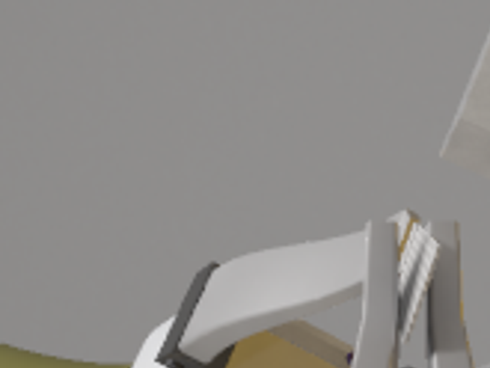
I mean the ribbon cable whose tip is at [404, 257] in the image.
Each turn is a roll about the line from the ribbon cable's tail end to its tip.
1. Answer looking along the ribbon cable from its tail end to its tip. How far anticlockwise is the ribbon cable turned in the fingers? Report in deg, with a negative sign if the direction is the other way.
-20
